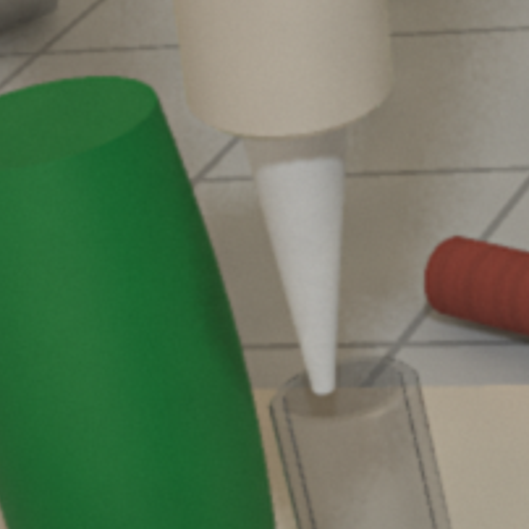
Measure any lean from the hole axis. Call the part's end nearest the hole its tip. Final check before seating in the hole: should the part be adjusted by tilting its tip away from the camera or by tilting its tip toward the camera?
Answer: It should be adjusted by tilting its tip 7.0° toward the camera.
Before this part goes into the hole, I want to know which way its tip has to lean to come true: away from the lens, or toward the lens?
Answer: Toward the lens
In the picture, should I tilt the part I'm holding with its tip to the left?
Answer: No
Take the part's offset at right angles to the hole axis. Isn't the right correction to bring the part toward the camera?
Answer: No
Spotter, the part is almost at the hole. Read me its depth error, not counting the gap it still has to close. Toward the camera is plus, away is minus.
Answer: +3.8 mm
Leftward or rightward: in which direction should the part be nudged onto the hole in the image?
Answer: Rightward
